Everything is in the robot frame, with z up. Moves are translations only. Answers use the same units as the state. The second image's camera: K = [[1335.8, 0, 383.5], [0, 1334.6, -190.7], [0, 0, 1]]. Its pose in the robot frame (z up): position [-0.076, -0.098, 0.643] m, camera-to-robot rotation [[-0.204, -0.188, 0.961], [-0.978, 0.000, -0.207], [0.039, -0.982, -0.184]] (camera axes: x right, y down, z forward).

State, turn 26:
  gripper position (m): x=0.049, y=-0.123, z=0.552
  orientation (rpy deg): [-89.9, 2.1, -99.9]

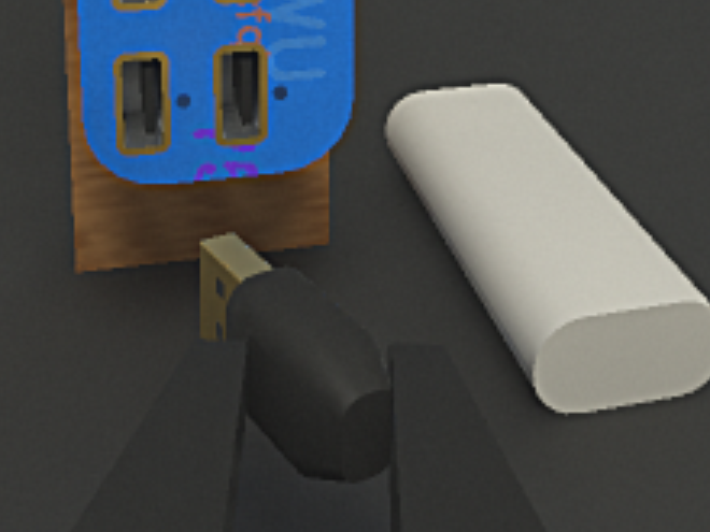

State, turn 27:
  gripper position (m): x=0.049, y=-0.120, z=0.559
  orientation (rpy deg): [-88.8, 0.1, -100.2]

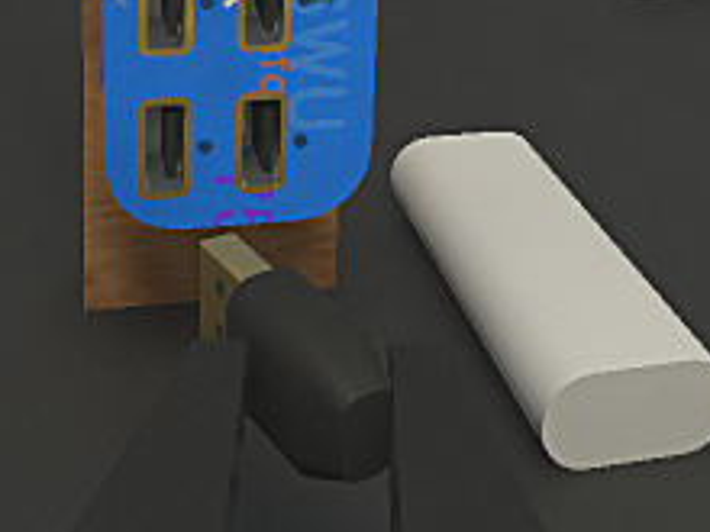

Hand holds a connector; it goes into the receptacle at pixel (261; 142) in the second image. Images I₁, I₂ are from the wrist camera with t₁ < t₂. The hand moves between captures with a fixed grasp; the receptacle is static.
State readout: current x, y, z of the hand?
x=0.049, y=-0.120, z=0.559
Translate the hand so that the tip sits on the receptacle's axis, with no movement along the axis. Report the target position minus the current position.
x=0.000, y=-0.009, z=0.004
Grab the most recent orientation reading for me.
[-88.8, 0.1, -100.2]
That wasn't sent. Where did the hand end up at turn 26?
x=0.049, y=-0.123, z=0.552
